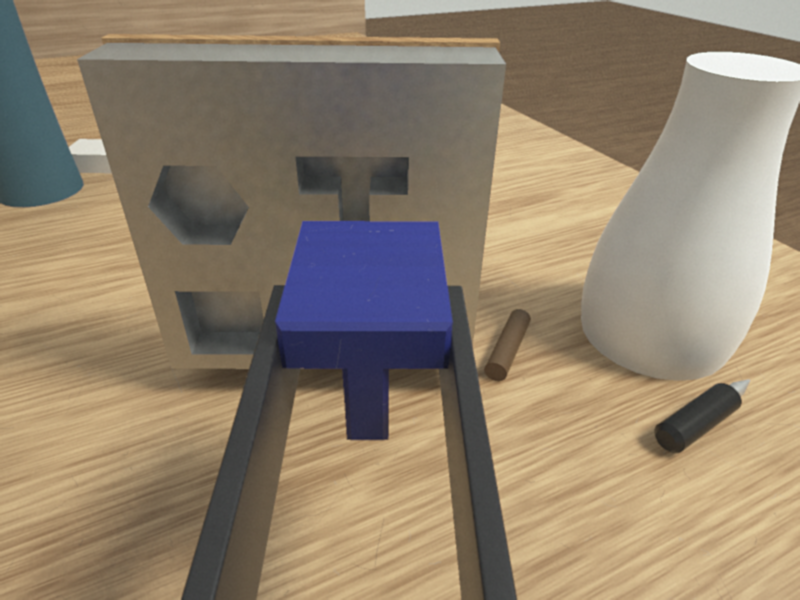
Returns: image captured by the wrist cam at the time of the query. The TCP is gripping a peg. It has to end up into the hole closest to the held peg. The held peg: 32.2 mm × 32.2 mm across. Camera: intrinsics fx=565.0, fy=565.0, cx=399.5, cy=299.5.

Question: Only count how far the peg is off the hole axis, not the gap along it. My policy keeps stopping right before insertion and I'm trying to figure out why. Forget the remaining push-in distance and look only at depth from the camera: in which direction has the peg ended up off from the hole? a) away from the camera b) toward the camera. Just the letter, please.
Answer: a
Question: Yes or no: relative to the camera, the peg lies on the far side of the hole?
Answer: Yes
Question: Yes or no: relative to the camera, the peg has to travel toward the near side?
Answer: Yes
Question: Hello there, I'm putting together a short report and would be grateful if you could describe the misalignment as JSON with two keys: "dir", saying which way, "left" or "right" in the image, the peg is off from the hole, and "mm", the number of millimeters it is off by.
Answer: {"dir": "right", "mm": 6.4}
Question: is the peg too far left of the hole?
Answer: no
